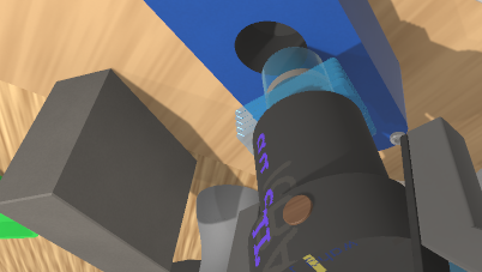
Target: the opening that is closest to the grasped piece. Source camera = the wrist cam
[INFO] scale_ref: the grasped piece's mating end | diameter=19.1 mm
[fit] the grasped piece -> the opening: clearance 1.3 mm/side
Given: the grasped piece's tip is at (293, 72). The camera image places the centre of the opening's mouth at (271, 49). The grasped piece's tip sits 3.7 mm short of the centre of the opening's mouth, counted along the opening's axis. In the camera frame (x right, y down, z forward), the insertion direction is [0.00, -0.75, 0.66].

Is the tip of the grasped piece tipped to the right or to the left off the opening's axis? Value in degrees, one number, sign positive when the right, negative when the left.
-11

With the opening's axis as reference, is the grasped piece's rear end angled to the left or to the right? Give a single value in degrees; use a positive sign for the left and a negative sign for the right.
-11

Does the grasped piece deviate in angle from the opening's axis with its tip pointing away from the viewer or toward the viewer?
away

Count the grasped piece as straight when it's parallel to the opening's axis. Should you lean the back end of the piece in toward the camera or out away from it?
away

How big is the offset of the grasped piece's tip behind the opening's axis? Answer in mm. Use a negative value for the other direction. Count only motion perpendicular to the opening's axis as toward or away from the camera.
+4.7

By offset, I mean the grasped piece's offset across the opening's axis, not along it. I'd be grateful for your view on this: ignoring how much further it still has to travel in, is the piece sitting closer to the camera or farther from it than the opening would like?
farther

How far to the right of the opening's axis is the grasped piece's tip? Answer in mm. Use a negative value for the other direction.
+7.3

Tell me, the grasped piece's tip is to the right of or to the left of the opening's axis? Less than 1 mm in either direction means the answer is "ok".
right

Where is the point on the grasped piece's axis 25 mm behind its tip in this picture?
(307, 125)

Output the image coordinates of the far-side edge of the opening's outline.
(269, 75)

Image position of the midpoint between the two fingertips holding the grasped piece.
(339, 179)

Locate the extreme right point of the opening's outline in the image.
(307, 54)

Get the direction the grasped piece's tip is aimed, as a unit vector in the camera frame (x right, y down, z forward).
[-0.22, -0.59, 0.77]

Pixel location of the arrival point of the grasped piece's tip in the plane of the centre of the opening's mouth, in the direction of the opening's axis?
(294, 64)

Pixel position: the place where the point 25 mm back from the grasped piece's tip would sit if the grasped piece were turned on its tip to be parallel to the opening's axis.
(287, 139)

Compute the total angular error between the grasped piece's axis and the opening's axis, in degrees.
17°
